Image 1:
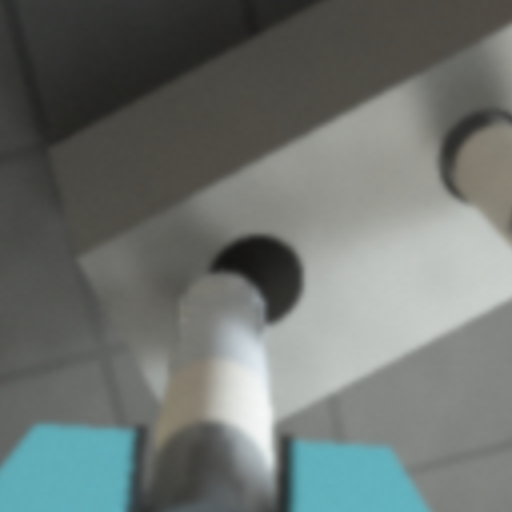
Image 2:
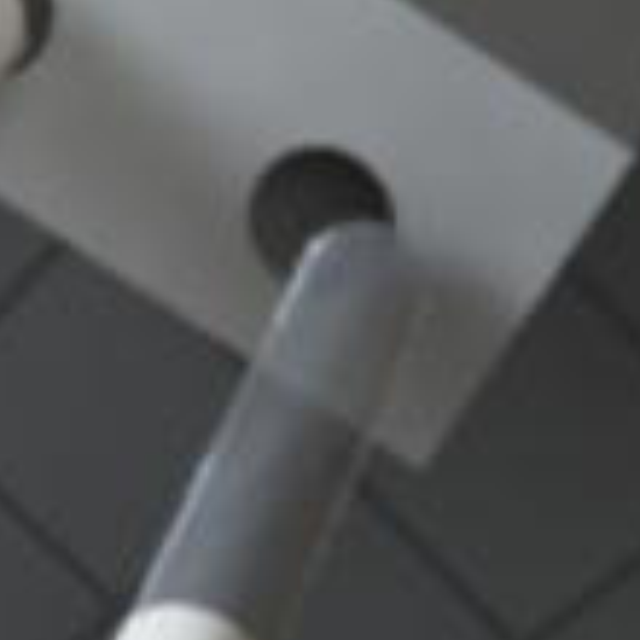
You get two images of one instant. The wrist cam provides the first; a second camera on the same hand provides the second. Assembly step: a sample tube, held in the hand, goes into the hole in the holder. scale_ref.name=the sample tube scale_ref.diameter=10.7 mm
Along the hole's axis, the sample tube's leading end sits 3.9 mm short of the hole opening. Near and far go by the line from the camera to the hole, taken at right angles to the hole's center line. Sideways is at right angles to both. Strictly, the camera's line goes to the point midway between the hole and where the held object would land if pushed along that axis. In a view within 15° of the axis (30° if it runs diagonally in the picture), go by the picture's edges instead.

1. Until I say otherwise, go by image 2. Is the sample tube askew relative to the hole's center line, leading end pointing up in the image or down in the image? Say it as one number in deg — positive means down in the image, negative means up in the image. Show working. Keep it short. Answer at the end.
Leading end at (369, 275)
30 mm back along its center line: (267, 500)
If it were straight, that would be at (272, 429)
The difference has a component of 74.8 px down in the image
At about 12.7 px/mm, that's 74.8 / 12.7 = 5.9 mm
Its tail end leans asin(5.9 / 30) = 11° that way, so its leading end points up in the image
=> -11
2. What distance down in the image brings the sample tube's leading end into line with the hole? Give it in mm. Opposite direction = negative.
-2.4
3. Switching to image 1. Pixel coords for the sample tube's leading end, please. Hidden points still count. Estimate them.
(221, 313)
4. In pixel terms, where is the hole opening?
(256, 281)
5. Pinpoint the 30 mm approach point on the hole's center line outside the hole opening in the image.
(298, 361)
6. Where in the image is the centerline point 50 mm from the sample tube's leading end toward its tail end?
(215, 412)
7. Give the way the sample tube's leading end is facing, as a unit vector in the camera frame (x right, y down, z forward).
[-0.01, -0.30, 0.95]
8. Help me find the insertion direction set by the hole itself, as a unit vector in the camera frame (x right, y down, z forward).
[-0.16, -0.41, 0.90]
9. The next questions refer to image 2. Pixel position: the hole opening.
(321, 222)
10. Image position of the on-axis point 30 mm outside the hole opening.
(219, 367)
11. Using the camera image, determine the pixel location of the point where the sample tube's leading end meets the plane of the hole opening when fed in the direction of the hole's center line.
(380, 258)
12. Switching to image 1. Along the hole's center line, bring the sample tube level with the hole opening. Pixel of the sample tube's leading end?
(217, 303)
